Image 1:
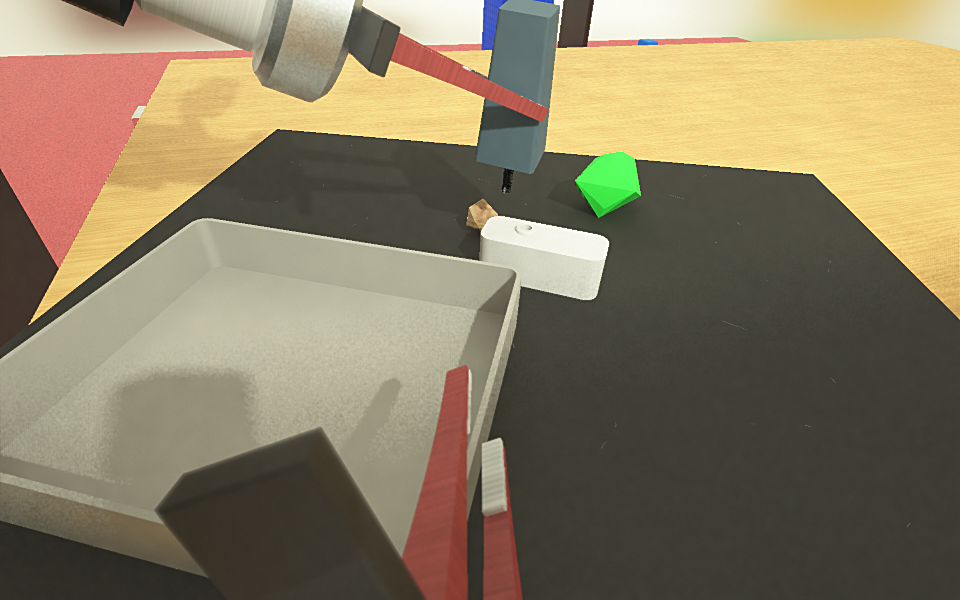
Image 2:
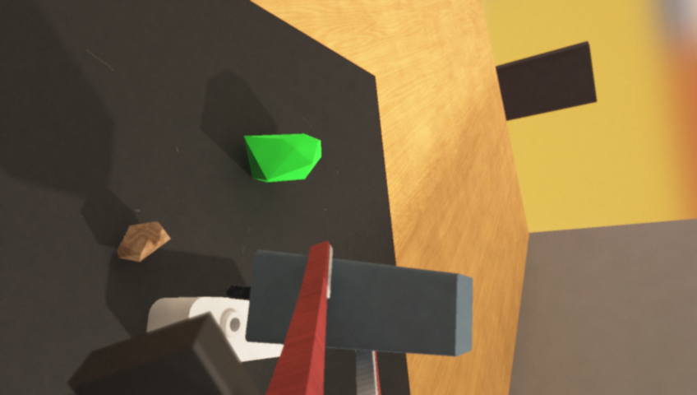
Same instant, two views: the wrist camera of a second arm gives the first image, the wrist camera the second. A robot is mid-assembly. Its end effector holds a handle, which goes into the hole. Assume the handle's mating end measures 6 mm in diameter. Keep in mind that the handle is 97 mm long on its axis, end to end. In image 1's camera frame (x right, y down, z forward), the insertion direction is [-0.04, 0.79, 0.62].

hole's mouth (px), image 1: (526, 227)
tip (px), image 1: (506, 191)
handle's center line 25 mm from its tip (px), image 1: (511, 152)
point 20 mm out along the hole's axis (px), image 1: (529, 196)
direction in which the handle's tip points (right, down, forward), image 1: [-0.08, 0.71, 0.70]
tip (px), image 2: (230, 291)
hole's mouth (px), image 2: (235, 324)
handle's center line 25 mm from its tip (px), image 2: (279, 296)
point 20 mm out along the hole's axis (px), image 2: (268, 325)
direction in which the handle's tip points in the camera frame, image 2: [-0.89, 0.02, 0.46]
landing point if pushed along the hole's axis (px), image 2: (208, 292)
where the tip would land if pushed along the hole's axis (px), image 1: (504, 211)
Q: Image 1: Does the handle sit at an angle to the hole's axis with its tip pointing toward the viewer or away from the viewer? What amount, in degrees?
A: 6° away
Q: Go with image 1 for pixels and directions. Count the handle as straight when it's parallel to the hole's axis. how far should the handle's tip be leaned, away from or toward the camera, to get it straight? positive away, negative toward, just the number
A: -6°
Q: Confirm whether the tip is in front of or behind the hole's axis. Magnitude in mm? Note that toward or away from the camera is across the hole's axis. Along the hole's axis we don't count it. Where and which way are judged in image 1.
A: 17.2 mm behind
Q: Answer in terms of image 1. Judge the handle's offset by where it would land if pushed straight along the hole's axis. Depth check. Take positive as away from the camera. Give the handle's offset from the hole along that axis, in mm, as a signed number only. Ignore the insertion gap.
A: +17.2
